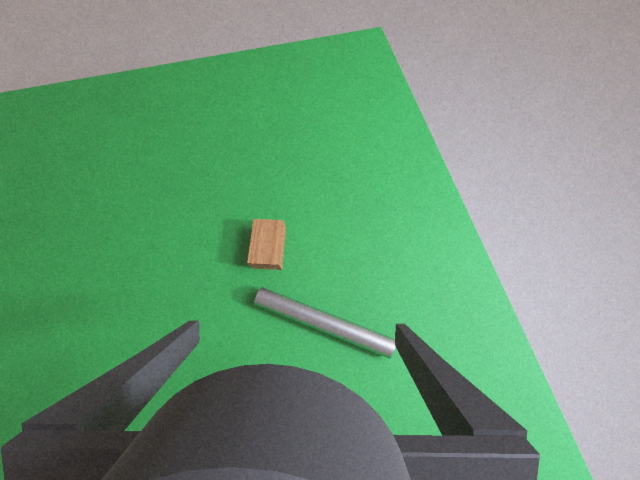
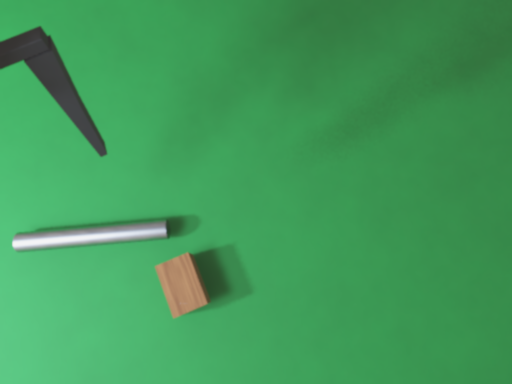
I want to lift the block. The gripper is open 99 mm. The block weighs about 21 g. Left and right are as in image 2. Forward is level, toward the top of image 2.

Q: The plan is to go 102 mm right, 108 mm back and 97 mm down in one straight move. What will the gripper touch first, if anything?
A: Nothing
